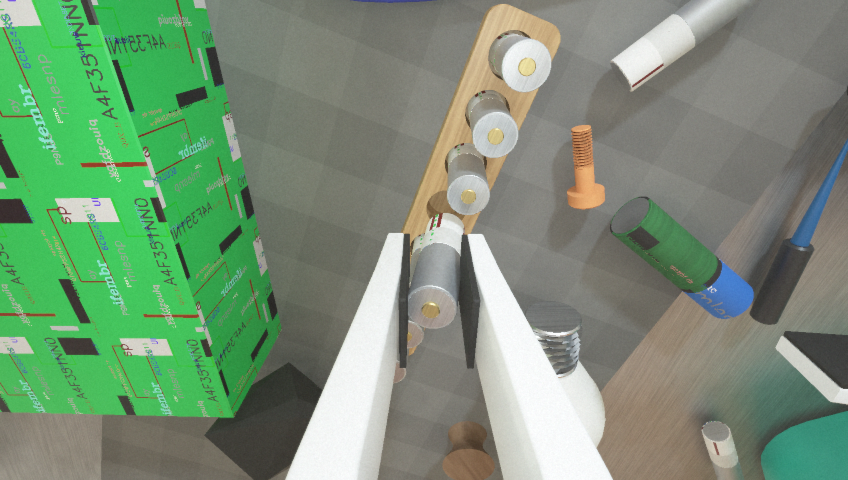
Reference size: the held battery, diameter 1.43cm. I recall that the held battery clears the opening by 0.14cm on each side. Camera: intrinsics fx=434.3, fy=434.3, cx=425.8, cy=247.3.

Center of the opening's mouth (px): (446, 209)
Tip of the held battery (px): (445, 230)
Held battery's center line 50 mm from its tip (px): (431, 308)
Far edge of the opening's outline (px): (445, 227)
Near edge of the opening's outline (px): (446, 190)
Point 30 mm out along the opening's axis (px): (445, 241)
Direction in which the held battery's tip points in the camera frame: [0.12, -0.46, 0.88]
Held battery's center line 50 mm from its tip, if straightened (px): (443, 310)
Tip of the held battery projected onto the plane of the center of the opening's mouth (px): (446, 204)
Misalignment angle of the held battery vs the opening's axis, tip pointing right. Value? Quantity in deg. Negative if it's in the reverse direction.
3.7
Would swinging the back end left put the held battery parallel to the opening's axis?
No
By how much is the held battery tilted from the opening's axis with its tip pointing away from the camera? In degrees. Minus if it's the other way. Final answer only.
0.5
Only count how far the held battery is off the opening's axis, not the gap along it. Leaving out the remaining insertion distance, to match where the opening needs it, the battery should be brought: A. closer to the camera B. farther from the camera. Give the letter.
B
